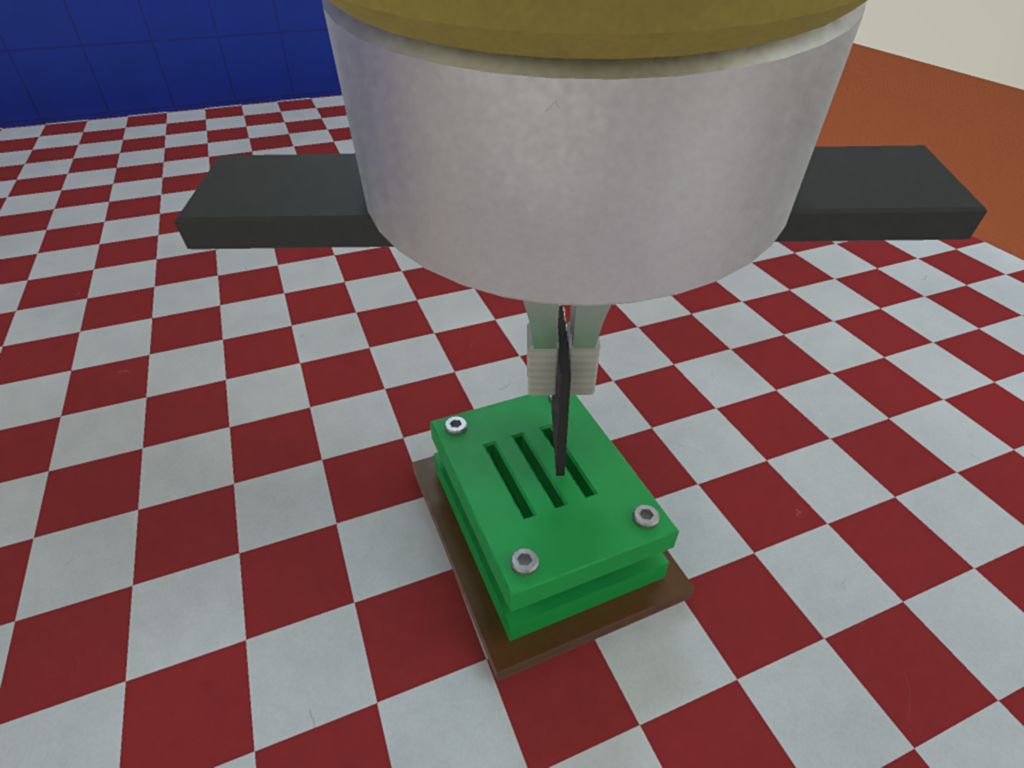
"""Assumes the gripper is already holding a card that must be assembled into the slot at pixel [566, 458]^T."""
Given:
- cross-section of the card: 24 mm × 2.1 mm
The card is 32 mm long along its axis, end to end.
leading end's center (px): (557, 439)
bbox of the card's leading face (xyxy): [551, 406, 564, 476]
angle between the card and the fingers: 6.2°
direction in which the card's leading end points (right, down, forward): [0.02, 0.74, 0.67]
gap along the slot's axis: 3.0 mm
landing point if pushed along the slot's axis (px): (556, 447)
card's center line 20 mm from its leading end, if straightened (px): (562, 378)
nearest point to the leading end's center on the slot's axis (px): (567, 450)

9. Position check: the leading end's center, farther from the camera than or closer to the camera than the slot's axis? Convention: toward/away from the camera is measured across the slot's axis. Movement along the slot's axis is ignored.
farther

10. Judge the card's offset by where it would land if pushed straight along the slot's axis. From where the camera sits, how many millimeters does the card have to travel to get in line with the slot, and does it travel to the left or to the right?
2.8 mm, to the right

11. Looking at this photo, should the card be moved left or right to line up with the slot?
It should be moved right.

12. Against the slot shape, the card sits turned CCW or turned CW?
CW
